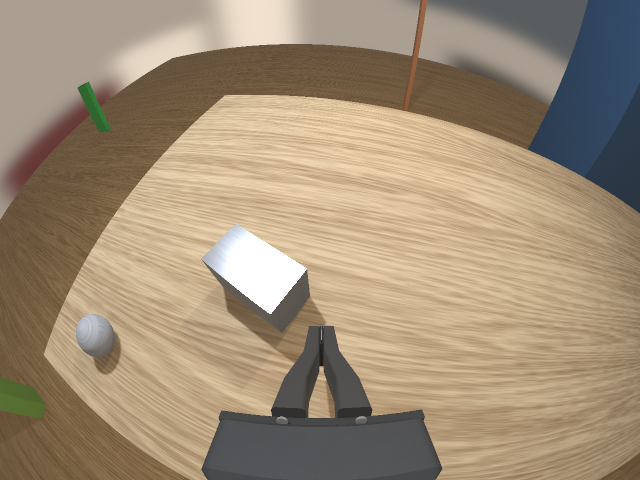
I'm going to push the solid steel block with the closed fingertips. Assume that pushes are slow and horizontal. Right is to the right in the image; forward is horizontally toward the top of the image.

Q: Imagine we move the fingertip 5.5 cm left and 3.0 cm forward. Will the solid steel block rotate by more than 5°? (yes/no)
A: yes

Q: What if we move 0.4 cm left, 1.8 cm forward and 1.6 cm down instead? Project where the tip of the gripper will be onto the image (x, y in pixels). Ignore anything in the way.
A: (315, 320)

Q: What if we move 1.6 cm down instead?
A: (321, 341)

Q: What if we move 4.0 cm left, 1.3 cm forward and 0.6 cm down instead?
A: (269, 321)

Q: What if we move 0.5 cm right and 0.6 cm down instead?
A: (327, 339)
